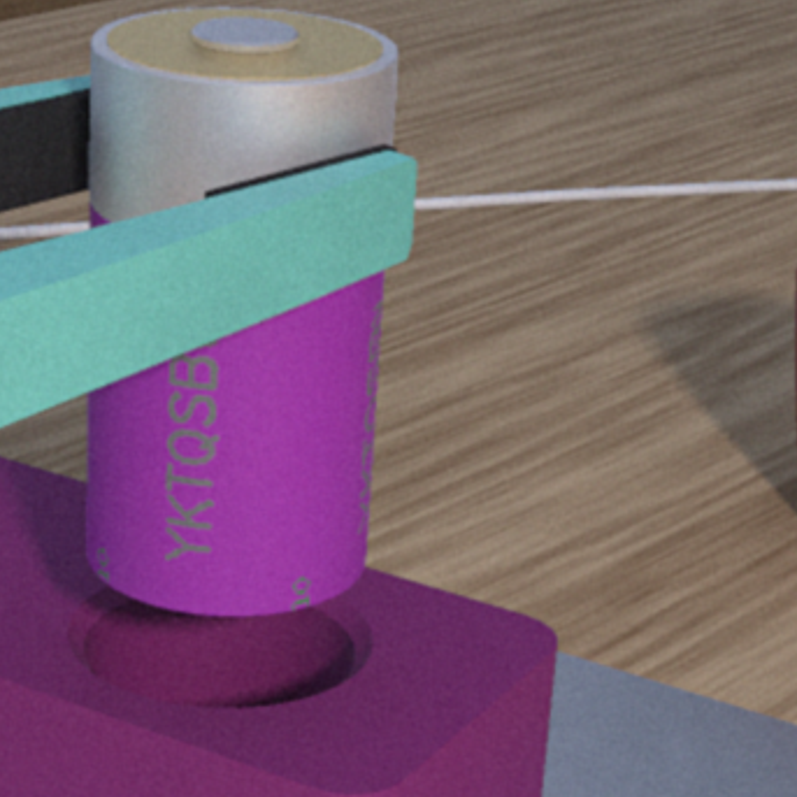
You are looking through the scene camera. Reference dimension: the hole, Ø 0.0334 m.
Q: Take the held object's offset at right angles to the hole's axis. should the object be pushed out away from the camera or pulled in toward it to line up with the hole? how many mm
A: pushed out away from the camera, 6 mm
